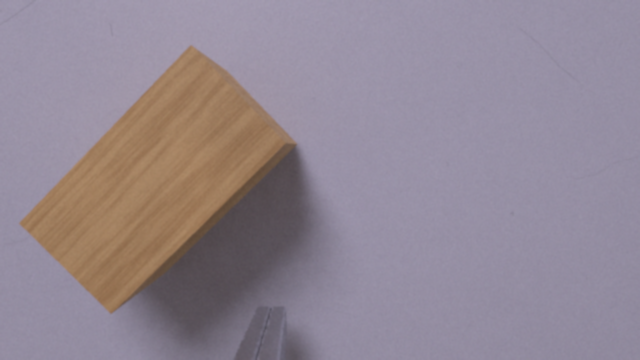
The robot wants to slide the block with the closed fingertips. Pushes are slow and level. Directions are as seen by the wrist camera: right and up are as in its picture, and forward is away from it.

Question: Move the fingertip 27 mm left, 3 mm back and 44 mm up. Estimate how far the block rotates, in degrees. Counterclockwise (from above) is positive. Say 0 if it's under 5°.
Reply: 0

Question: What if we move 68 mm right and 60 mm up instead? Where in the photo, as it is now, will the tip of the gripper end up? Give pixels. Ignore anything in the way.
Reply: (459, 151)
